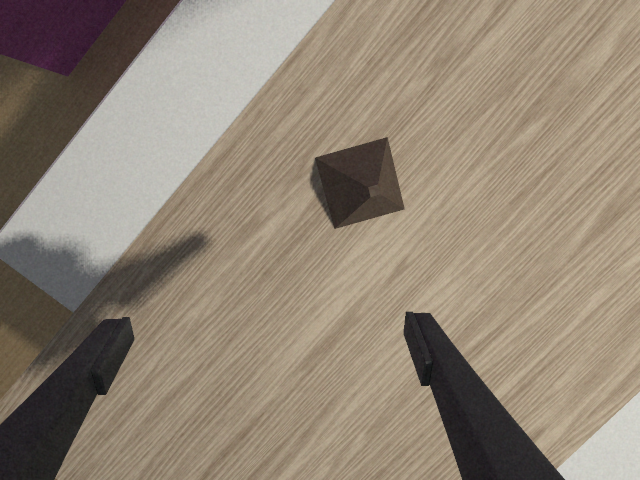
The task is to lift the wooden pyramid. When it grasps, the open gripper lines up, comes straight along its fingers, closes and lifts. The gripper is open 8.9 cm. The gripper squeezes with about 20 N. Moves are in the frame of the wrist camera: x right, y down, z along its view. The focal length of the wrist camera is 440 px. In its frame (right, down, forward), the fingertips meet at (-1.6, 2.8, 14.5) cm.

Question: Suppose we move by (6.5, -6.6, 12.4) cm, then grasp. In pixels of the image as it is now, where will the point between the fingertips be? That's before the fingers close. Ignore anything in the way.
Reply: (399, 178)

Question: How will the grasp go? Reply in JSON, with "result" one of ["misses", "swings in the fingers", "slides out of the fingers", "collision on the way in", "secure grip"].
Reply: {"result": "secure grip"}
